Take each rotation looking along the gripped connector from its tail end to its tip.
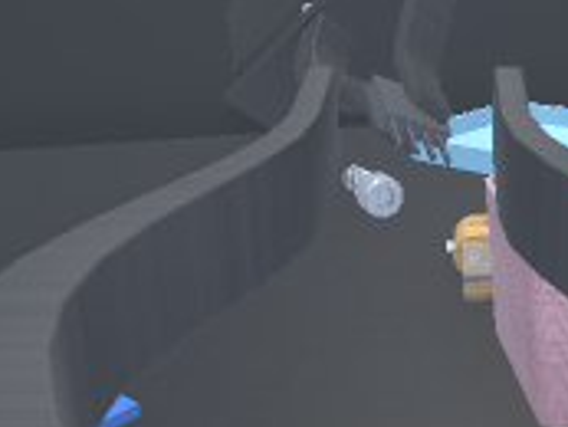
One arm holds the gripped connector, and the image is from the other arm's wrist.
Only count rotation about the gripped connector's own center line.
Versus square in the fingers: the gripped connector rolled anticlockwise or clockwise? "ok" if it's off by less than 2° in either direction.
clockwise

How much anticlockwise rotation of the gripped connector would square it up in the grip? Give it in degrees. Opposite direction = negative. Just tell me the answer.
15.8
